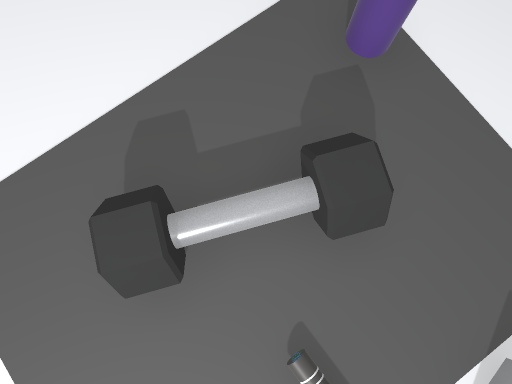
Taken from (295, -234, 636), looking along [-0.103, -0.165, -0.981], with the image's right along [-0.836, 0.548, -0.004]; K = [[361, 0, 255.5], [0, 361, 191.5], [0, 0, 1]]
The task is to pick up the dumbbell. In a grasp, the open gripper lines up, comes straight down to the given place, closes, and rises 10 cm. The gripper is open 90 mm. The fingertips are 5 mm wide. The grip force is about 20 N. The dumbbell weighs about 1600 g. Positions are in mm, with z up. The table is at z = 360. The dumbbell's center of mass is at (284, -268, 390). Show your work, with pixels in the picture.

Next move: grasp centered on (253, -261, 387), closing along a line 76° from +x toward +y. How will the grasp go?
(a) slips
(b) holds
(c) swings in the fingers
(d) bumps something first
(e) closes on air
Open fingertips: (264, 138) and (308, 258)
Their height above the table: 27 mm
Way in: clear.
The fingers overlap it by 15 mm from their tips.
Width at the pads: 23 mm
Once gripped, the pads press on it head-on.
Weight: about 1600 g
Center of mass: (243, 211), 31 mm horizontally from the middle of where it's gripped
That's more twist than the pads can resist.
Answer: c
